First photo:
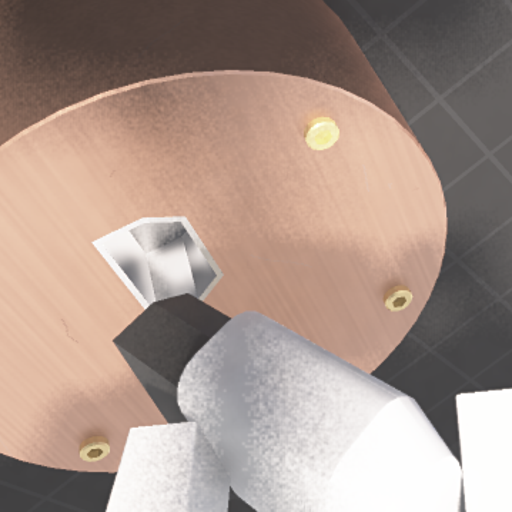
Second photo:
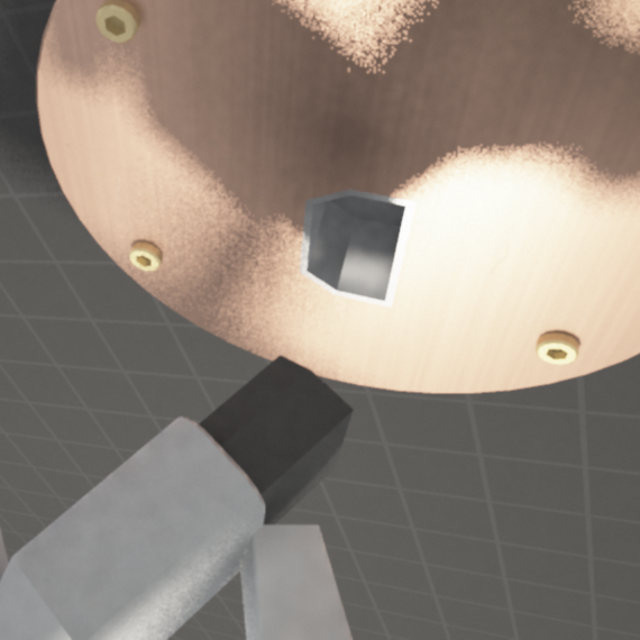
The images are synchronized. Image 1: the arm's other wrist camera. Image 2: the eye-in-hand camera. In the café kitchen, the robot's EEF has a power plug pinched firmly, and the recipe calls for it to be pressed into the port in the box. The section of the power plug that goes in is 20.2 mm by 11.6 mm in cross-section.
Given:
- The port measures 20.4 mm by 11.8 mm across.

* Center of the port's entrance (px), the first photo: [165, 265]
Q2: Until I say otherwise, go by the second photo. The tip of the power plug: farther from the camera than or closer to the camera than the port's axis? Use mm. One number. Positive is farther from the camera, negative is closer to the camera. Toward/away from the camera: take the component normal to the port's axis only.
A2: 6
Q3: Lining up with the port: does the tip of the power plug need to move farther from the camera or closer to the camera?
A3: Closer
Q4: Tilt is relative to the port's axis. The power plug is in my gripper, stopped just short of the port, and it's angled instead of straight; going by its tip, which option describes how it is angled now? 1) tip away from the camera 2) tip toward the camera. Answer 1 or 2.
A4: 2
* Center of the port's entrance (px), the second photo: [351, 247]
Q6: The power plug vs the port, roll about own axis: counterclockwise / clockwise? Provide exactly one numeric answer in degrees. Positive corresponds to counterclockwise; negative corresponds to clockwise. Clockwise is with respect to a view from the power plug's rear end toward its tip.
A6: -4
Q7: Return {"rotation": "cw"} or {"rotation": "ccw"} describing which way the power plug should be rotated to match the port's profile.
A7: {"rotation": "ccw"}
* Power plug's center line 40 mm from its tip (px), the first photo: [397, 506]
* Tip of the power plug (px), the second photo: [310, 408]
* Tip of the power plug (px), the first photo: [176, 356]
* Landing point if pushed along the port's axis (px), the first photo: [150, 240]
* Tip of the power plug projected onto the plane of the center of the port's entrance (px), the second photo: [344, 275]
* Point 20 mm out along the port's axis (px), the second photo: [321, 363]
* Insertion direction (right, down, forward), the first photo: [-0.32, -0.56, 0.76]
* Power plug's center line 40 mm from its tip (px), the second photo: [65, 626]
